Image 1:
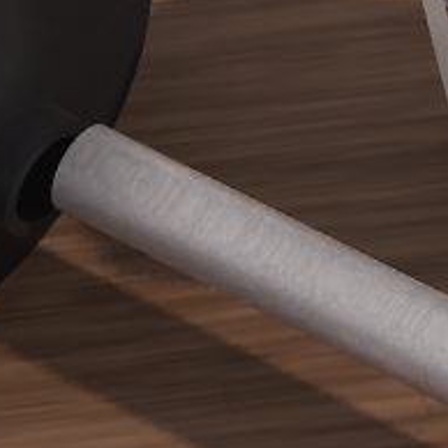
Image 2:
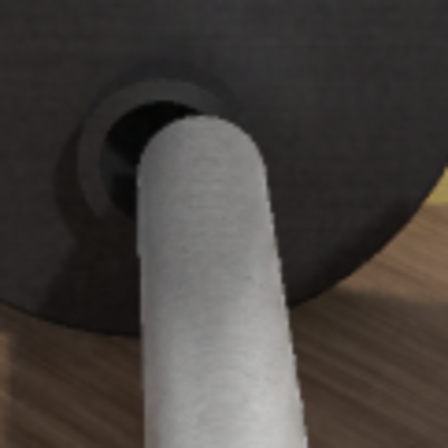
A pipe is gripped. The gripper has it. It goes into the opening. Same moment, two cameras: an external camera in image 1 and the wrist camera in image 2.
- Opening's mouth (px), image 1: [50, 179]
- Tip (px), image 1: [81, 167]
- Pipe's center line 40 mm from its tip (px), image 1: [390, 322]
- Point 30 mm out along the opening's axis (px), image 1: [270, 308]
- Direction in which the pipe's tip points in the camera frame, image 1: [-0.89, -0.40, 0.24]
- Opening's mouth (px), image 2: [164, 165]
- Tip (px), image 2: [201, 179]
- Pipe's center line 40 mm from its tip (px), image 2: [221, 392]
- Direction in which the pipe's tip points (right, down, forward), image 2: [-0.06, -0.55, 0.84]
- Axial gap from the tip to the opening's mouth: 1.7 mm
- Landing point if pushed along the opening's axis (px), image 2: [202, 171]
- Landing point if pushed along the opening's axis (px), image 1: [68, 159]
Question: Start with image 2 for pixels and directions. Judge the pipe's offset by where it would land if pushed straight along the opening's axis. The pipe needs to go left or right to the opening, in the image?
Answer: Left
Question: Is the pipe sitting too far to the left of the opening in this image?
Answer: No
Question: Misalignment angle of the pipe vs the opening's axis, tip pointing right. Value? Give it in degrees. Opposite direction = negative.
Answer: -3
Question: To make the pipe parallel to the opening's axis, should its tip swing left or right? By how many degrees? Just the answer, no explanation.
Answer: Right, 3°
